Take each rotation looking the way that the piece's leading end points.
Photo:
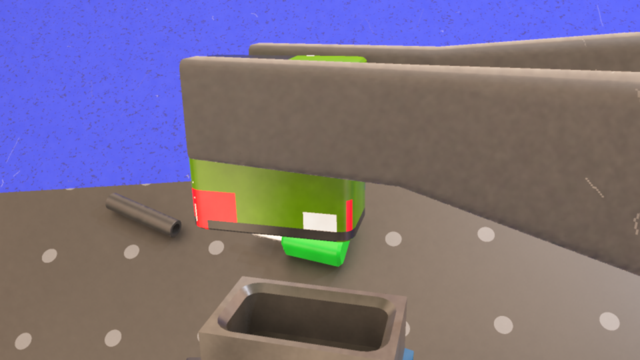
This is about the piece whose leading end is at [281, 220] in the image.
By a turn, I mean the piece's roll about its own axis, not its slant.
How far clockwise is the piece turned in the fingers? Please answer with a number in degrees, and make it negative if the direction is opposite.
-5
